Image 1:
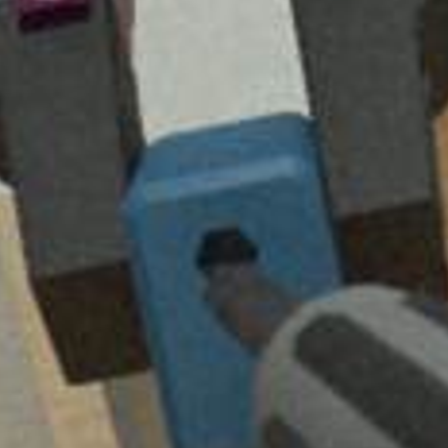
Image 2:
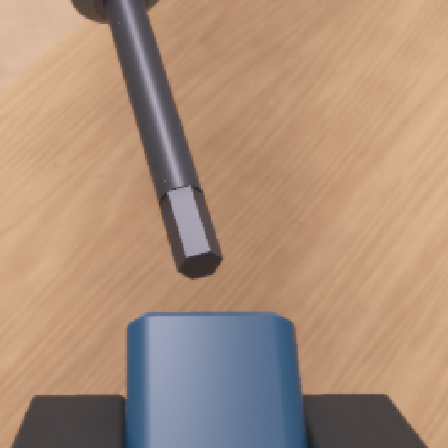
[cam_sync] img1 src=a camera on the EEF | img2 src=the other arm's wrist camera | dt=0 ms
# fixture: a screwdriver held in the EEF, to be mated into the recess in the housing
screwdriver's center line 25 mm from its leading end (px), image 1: [290, 339]
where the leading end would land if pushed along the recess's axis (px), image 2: [204, 347]
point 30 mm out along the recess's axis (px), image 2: [200, 136]
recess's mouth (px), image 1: [226, 257]

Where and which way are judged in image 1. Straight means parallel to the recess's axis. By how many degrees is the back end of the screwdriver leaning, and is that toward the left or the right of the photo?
11°, toward the right.

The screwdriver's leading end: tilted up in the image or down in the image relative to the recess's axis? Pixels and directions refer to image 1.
down

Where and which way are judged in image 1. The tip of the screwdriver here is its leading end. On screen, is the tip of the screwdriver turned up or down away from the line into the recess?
down

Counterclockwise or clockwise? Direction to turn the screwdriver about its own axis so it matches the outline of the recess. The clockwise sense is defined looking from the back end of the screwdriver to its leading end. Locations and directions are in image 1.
counterclockwise

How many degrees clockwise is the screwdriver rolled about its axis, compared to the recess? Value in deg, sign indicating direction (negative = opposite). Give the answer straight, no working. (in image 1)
9
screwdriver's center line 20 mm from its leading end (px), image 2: [163, 139]
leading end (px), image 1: [233, 292]
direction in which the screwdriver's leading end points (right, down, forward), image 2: [0.20, 0.81, -0.54]

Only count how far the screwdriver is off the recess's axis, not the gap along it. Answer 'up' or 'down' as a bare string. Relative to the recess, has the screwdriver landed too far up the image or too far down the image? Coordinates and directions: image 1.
down

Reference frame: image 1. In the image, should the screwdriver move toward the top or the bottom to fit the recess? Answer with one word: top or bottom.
top
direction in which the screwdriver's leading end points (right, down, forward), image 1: [-0.25, -0.07, 0.97]
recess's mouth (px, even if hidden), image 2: [211, 342]
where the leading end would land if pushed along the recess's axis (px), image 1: [236, 268]
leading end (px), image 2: [201, 267]

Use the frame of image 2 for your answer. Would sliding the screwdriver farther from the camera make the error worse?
Yes

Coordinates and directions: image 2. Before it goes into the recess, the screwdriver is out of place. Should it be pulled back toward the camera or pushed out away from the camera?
Pulled back
